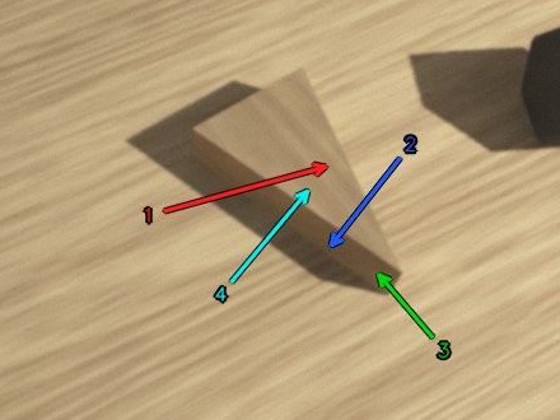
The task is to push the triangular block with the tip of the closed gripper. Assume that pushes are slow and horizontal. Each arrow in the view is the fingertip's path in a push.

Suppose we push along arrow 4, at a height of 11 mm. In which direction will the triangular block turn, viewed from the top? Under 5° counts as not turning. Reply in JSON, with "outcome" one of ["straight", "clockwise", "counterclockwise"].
{"outcome": "counterclockwise"}
